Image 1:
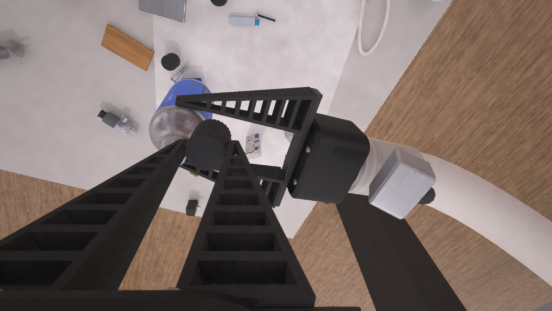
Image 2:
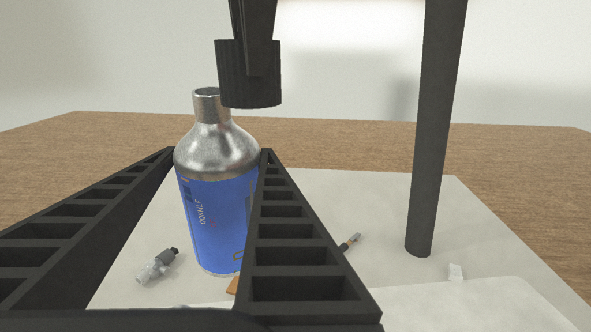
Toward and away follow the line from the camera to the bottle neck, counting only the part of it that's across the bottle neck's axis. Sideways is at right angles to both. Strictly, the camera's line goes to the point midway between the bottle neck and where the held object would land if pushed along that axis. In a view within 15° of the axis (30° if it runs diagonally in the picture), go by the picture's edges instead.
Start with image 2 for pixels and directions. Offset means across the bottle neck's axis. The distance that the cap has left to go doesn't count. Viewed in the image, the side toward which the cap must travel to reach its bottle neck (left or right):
Left

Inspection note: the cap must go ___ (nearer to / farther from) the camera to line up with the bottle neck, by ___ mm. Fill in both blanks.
Farther from, 28.2 mm

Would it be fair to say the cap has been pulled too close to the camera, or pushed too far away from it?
pulled

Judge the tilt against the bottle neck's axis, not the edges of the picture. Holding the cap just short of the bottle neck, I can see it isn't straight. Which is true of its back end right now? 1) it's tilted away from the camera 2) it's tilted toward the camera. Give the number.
1
